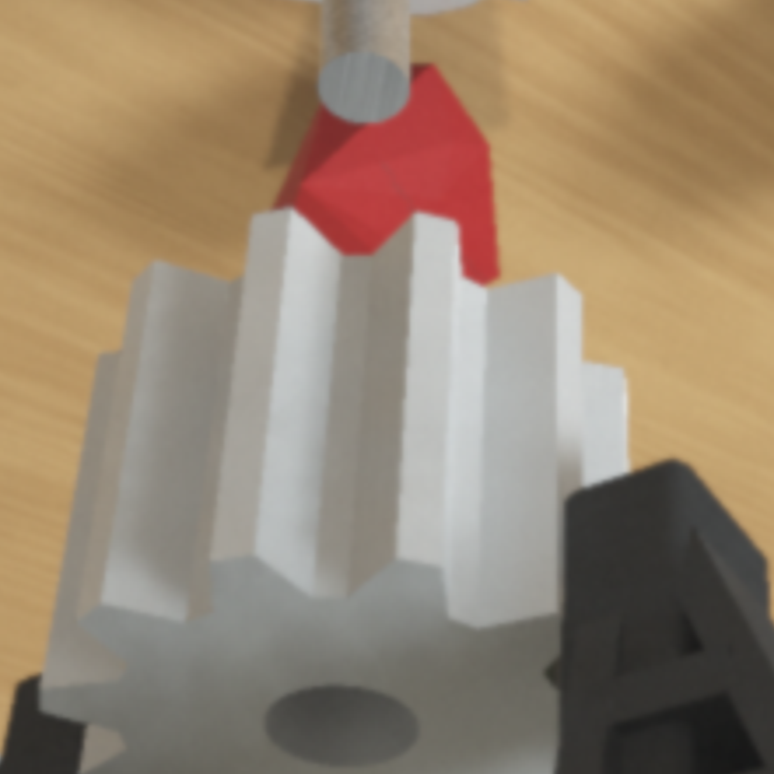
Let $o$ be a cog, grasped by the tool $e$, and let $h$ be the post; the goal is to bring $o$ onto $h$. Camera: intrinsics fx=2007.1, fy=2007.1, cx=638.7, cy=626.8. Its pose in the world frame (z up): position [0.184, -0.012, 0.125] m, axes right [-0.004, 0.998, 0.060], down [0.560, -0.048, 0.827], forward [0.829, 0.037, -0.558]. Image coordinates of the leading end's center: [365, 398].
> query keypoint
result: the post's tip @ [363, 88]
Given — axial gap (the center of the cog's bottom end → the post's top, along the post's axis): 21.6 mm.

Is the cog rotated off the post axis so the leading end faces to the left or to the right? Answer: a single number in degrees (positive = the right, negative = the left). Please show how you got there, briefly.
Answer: Leading end at [365, 398]
10 mm back along its center line: [354, 556]
If it were straight, that would be at [362, 558]
The difference has a component of 8.0 px to the left
At about 21.1 px/mm, that's 8.0 / 21.1 = 0.4 mm
Its rear end leans asin(0.4 / 10) = 2° that way, so its leading end points to the right
=> 2

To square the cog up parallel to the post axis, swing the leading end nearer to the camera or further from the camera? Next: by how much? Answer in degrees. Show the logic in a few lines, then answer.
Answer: Leading end at [365, 398]
10 mm back along its center line: [354, 556]
If it were straight, that would be at [362, 558]
The difference has a component of 1.1 px nearer to the camera
At about 12.32 px/mm, that's 1.1 / 12.32 = 0.1 mm
Its rear end leans asin(0.1 / 10) = 1° that way, so its leading end points further from the camera
=> 1 degree nearer

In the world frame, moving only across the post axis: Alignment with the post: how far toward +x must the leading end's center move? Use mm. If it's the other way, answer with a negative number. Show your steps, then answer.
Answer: Move to the right ≈ -0.5 mm, along [0.12, 0.99, 0.00]
Move further from the camera ≈ -1.3 mm, along [0.99, -0.12, 0.00]
x: -0.5 × 0.12 + -1.3 × 0.99 = -1.3 mm
=> -1.3

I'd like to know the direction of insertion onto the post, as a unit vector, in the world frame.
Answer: [0.00, 0.00, -1.00]

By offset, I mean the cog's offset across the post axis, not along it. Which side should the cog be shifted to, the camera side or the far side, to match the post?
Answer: The camera side, 1.3 mm.

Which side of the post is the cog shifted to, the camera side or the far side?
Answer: The far side, 1.3 mm.

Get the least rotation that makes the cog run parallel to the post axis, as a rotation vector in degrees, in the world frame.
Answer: [-2, 1, 0]
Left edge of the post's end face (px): [317, 85]
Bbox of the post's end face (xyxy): [317, 52, 409, 123]
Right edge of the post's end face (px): [409, 90]
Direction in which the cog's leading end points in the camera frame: [-0.02, -0.82, 0.57]
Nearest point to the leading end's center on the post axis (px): [356, 380]
